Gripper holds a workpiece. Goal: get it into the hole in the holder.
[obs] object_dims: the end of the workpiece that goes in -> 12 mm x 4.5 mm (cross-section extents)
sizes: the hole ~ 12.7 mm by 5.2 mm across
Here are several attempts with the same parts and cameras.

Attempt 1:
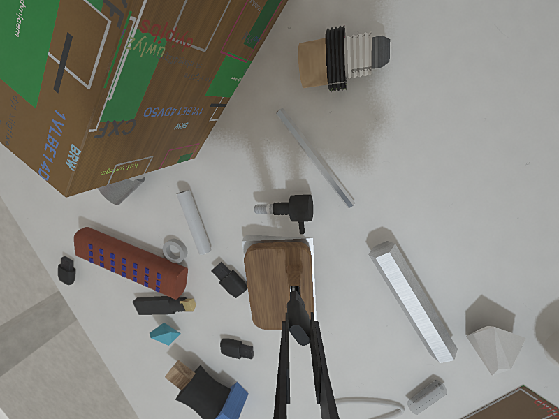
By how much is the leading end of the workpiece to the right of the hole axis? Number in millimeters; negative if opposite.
1
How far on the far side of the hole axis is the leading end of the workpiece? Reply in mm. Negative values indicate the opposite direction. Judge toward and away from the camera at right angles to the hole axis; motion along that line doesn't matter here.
1
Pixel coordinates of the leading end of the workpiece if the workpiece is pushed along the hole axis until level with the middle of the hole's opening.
[297, 295]

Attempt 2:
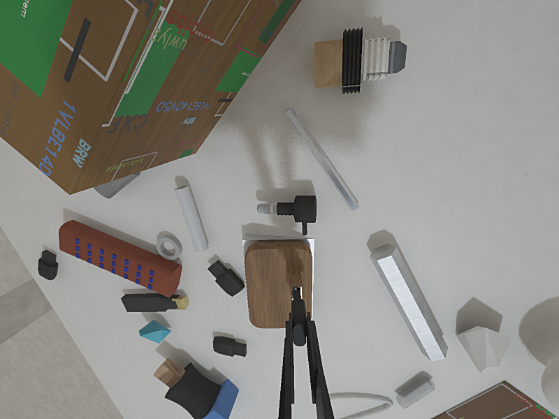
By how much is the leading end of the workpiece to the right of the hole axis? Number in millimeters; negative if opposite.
0
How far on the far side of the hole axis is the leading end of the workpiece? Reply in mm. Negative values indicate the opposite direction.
0
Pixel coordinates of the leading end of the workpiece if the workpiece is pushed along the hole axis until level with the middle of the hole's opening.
[296, 295]

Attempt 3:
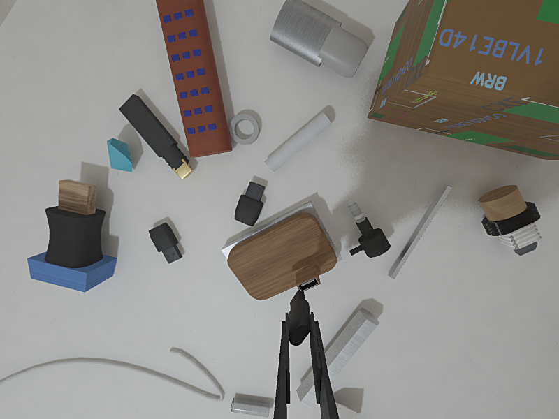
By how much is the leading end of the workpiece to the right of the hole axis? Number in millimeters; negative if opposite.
-8
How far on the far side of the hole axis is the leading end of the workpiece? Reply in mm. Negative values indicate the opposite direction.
4
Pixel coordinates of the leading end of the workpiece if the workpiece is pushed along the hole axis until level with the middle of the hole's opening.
[296, 290]

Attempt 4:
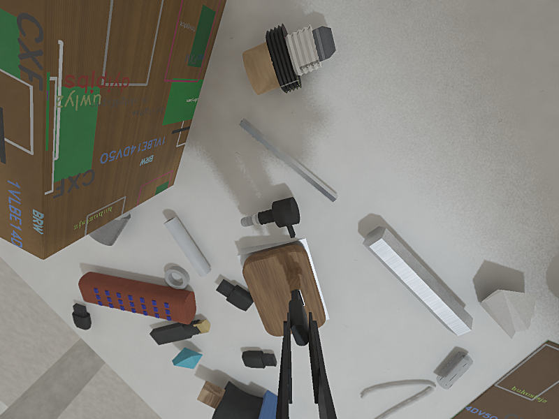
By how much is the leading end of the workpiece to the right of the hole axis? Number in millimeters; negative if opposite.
-1
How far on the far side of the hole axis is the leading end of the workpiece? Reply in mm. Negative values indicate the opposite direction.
-2
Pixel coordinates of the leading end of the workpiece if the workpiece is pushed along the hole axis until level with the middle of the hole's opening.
[296, 296]

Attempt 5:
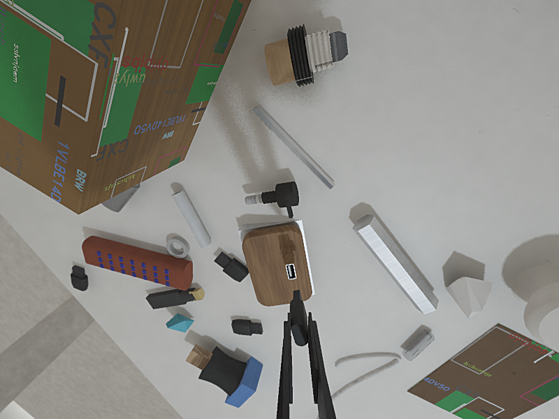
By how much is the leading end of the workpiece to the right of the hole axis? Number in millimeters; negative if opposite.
4
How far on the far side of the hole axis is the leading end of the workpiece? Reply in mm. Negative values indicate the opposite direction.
1
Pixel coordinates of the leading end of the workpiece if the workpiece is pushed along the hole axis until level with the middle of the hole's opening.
[296, 272]

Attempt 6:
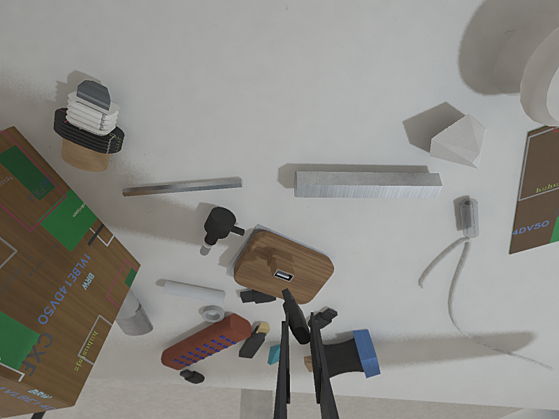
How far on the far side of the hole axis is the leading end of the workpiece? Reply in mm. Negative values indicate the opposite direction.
3
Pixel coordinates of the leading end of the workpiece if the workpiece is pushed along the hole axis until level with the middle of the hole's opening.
[284, 279]

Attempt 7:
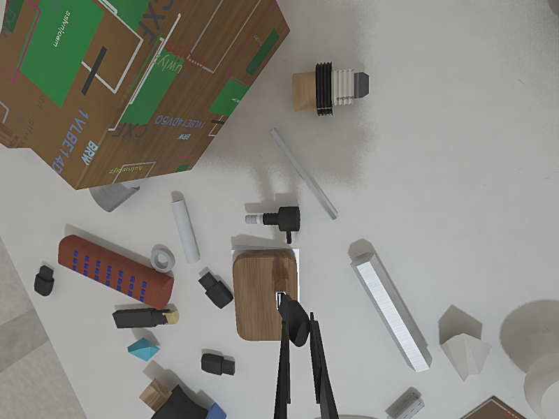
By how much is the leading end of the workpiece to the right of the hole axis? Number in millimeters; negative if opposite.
2
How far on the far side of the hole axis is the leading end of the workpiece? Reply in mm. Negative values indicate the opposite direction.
-5
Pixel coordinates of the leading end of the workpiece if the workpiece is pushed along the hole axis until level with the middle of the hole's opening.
[283, 294]

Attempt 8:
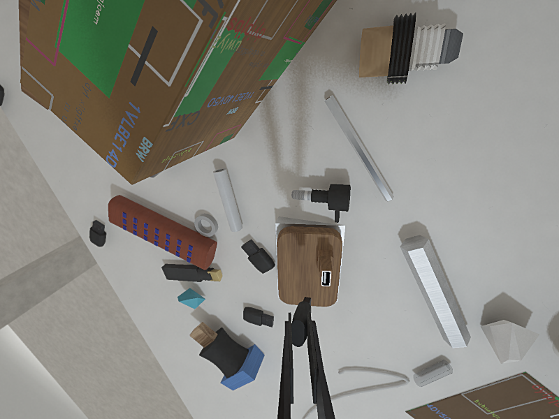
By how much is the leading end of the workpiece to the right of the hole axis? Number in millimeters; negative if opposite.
-13
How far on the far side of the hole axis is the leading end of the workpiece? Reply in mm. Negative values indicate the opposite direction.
7
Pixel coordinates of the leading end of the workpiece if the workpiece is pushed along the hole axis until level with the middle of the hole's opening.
[307, 285]
